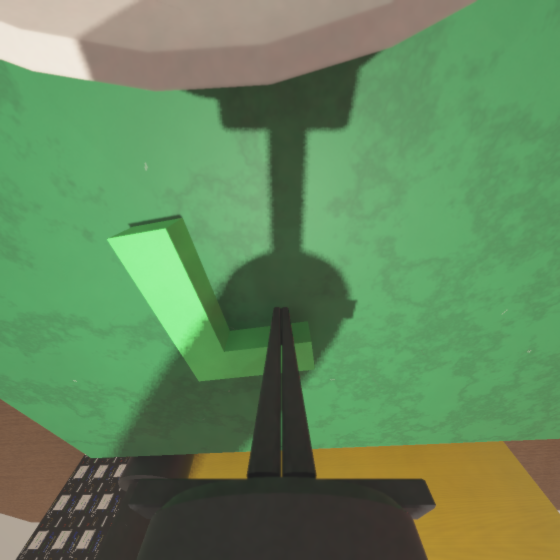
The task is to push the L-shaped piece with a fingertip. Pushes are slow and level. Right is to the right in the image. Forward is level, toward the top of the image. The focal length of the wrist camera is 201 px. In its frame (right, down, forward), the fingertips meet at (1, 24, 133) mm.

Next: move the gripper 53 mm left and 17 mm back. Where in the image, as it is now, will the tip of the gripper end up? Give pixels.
(206, 334)

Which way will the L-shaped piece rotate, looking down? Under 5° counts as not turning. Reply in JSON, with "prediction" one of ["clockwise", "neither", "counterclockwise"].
{"prediction": "clockwise"}
